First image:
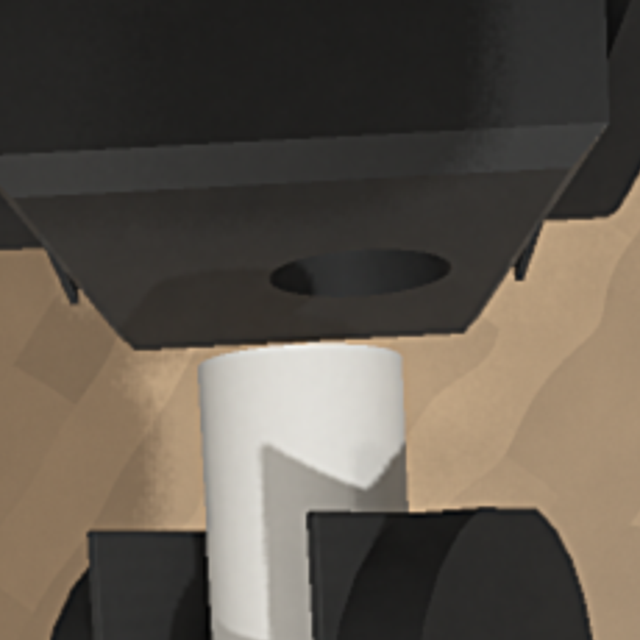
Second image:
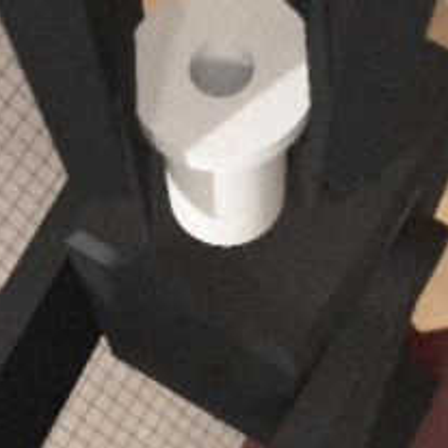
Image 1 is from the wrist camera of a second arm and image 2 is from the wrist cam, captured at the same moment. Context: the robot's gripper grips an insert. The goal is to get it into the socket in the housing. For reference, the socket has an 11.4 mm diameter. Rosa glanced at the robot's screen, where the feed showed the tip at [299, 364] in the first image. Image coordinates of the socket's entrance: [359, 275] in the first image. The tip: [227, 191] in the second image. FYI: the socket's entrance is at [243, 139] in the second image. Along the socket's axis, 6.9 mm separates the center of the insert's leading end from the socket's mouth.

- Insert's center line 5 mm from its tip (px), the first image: [304, 456]
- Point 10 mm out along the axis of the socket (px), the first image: [367, 436]
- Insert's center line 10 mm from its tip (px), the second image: [224, 130]
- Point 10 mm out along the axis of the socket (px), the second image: [242, 78]
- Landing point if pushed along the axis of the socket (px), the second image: [228, 227]
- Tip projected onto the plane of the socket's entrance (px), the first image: [293, 235]
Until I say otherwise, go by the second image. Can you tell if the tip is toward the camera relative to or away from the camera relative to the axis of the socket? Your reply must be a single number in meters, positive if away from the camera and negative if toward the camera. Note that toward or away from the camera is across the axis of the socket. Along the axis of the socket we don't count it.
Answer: -0.0100
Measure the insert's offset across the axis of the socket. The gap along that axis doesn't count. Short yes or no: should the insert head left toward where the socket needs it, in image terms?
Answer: No
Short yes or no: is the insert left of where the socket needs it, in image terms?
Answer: Yes
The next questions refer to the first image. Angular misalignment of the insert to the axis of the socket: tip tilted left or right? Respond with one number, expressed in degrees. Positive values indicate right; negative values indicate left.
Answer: 0.0
